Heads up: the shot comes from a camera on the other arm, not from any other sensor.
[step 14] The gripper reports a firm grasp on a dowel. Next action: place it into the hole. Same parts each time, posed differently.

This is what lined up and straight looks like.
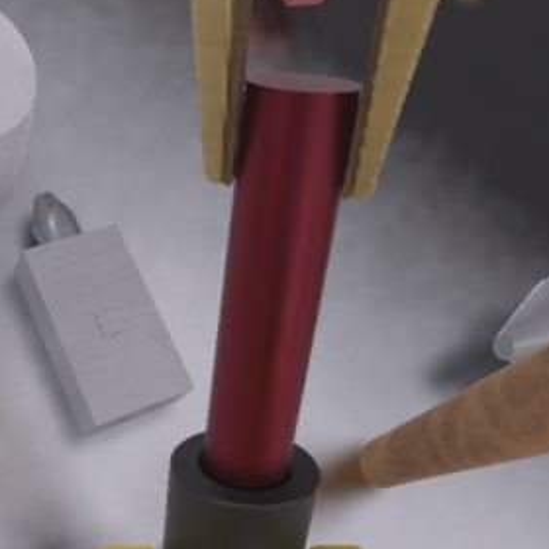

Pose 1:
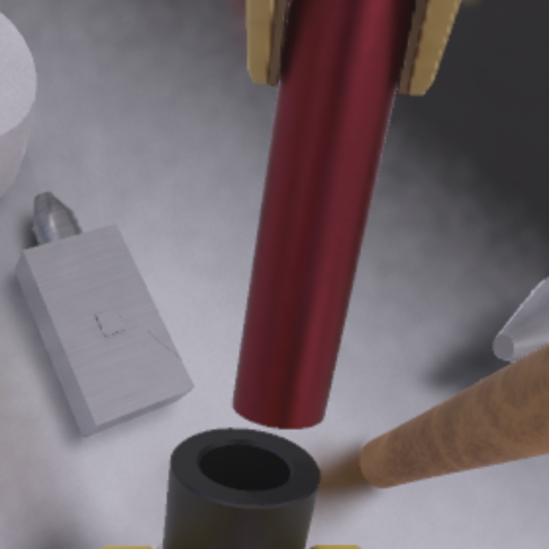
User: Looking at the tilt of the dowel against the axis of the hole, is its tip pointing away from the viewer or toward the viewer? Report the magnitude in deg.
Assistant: toward, 3.5°
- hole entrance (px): [245, 464]
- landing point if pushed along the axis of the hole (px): [266, 474]

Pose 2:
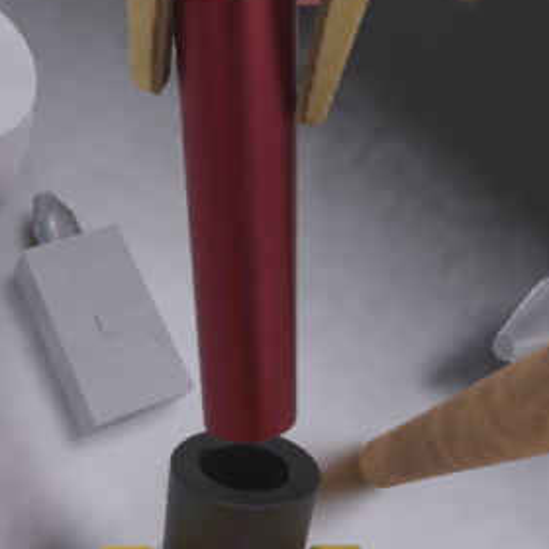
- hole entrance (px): [245, 464]
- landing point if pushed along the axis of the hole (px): [241, 475]

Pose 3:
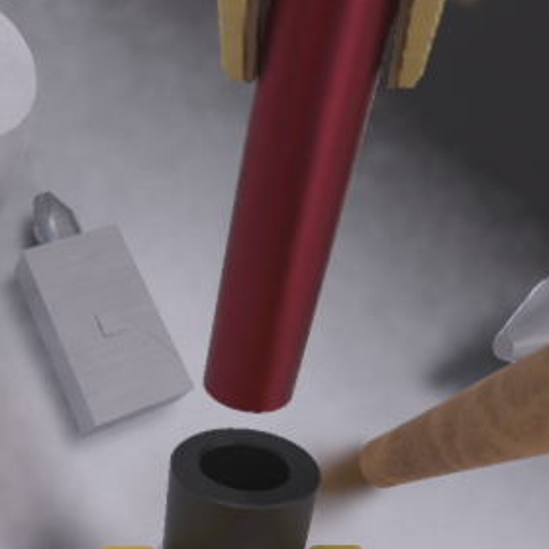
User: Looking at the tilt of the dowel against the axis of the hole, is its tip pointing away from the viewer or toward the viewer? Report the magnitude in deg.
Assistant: away, 7.2°
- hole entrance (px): [245, 464]
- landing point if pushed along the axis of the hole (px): [237, 458]

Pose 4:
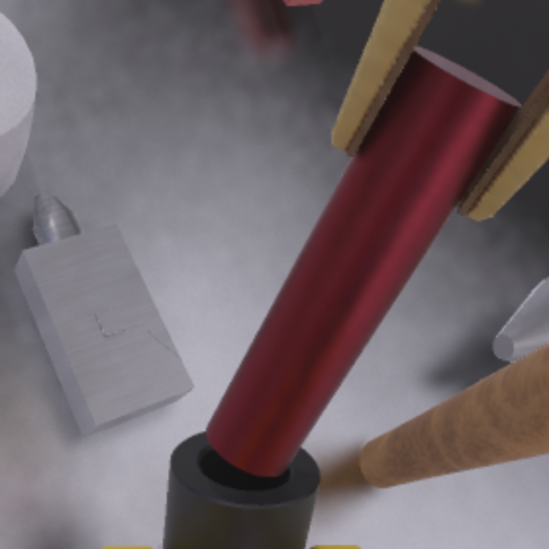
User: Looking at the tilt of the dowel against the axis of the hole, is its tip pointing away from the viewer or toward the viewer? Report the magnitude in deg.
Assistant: away, 1.1°
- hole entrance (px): [245, 464]
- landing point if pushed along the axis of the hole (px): [242, 477]

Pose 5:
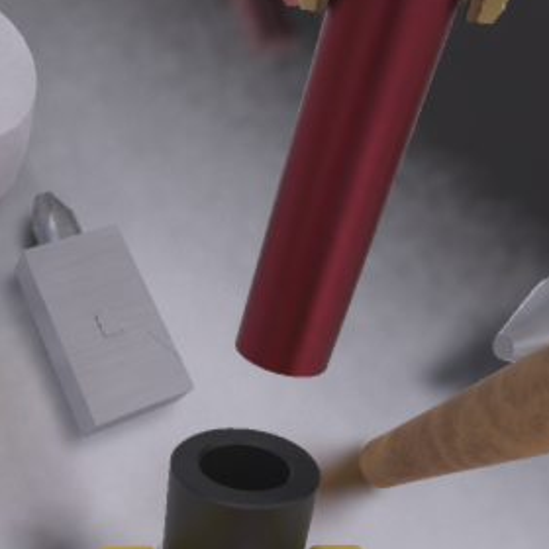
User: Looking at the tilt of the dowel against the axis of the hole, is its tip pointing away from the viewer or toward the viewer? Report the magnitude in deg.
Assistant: away, 0.5°
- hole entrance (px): [245, 464]
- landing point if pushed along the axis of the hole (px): [262, 466]

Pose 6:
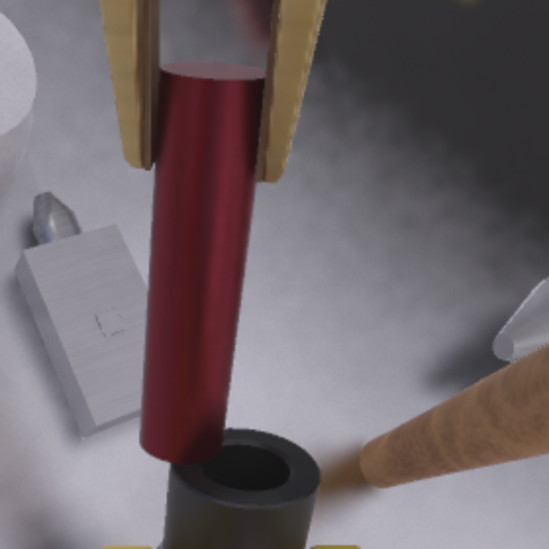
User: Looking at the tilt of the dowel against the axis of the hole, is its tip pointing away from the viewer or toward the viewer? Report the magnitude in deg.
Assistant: 0.0°
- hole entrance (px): [245, 464]
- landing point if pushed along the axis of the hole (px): [180, 443]

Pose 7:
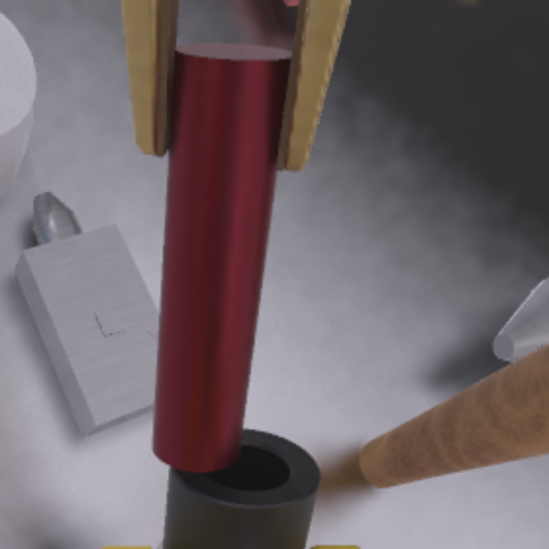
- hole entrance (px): [245, 464]
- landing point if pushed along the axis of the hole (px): [193, 464]
